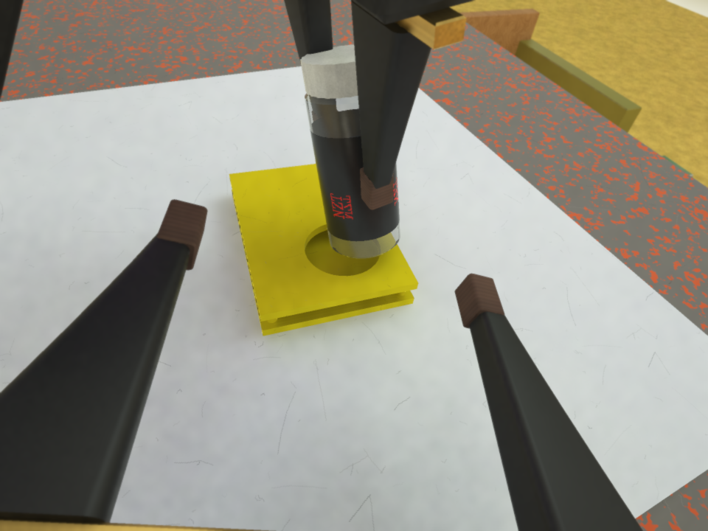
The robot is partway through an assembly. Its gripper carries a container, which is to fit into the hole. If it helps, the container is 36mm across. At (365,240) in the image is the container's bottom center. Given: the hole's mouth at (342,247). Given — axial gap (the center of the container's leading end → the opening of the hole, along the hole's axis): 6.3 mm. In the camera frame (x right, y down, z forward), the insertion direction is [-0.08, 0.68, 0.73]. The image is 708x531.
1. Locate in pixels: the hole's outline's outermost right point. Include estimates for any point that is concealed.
(380,251)
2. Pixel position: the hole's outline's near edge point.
(339,275)
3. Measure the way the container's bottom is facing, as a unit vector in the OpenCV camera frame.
[0.11, 0.80, 0.59]
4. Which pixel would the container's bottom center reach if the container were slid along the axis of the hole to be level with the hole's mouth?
(364,248)
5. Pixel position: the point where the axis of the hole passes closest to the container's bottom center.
(343,238)
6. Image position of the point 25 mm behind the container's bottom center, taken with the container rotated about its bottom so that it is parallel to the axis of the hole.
(370,201)
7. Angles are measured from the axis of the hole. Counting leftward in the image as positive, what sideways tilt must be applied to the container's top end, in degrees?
-11°
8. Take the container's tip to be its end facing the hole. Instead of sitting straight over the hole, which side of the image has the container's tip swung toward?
Right
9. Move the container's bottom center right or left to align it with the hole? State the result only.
left
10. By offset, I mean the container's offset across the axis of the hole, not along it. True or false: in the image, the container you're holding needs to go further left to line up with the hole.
True
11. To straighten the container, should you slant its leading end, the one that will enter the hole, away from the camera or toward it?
away
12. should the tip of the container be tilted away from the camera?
yes
